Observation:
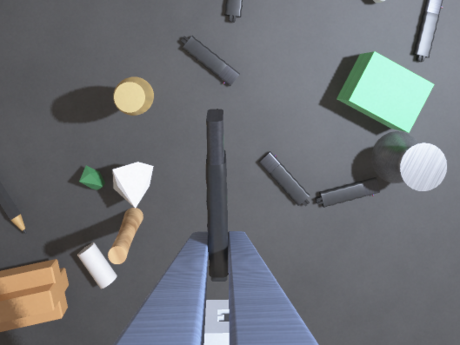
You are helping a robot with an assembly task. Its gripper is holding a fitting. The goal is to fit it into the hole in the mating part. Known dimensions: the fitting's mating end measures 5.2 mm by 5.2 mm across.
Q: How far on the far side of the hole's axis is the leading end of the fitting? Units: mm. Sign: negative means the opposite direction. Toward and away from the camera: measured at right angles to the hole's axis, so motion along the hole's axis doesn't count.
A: 0.1
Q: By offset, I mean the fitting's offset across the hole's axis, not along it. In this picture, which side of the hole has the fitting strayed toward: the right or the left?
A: It has strayed toward the left.
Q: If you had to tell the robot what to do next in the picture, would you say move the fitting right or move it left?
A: I'd say move it right.
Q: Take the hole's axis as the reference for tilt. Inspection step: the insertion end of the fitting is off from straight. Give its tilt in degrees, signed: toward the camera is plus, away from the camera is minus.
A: -4°
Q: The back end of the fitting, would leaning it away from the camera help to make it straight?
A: Yes
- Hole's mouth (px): [226, 315]
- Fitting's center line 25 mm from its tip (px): [217, 207]
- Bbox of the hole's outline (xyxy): [218, 309, 235, 321]
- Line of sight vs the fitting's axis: 54°
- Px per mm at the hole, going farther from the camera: 2.0
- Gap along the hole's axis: 13.9 mm
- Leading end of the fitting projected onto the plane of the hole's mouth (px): [220, 315]
